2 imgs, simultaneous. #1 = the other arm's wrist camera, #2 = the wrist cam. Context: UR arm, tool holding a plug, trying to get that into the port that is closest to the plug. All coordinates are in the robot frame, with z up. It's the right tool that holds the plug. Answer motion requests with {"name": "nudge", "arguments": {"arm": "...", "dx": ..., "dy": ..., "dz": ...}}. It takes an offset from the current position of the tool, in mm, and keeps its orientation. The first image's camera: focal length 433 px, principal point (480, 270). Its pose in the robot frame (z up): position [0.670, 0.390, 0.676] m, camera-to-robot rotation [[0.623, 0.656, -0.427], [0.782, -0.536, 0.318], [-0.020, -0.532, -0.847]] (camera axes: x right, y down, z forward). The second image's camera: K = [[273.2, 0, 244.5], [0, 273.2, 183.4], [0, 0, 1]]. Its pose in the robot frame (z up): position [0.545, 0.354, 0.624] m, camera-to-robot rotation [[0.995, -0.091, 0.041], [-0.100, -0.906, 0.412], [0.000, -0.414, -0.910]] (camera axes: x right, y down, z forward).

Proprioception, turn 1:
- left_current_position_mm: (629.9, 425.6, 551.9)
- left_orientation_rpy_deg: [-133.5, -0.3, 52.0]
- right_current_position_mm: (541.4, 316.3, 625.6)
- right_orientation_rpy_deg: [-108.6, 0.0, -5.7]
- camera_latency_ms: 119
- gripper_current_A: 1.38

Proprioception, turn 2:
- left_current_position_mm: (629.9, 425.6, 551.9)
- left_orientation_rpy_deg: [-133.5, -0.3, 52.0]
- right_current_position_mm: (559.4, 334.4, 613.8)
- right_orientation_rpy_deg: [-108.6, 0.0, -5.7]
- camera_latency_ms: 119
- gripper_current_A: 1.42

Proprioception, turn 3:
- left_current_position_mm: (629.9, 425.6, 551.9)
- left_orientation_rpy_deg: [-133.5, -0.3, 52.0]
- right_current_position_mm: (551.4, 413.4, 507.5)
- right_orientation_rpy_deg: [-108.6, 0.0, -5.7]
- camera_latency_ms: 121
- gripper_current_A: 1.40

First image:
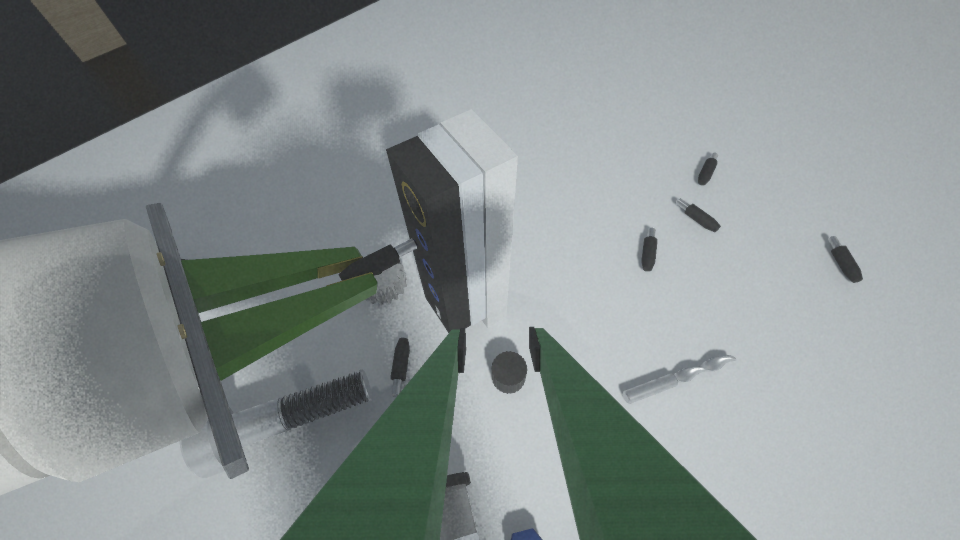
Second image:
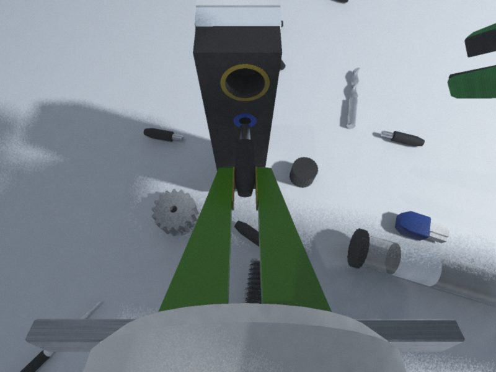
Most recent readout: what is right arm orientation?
[-108.6, 0.0, -5.7]
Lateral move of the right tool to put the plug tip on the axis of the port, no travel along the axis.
{"name": "nudge", "arguments": {"arm": "right", "dx": 0.0, "dy": 0.0, "dz": -0.3}}
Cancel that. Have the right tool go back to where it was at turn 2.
{"name": "nudge", "arguments": {"arm": "right", "dx": 8.0, "dy": -79.0, "dz": 106.3}}
